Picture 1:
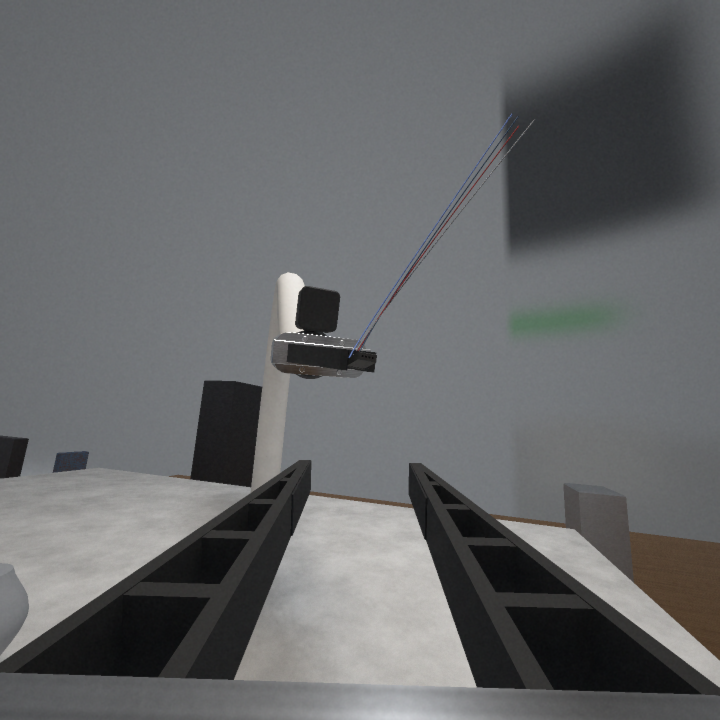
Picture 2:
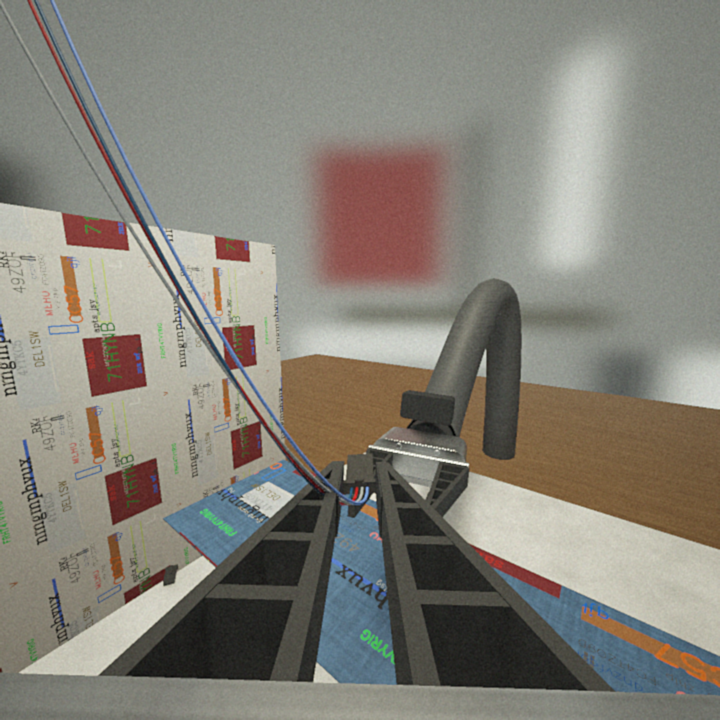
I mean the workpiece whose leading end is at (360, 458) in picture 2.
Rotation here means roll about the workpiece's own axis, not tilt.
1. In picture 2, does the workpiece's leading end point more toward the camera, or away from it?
Away
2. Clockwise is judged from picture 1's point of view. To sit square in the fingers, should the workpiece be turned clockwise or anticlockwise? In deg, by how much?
4.8 degrees anticlockwise
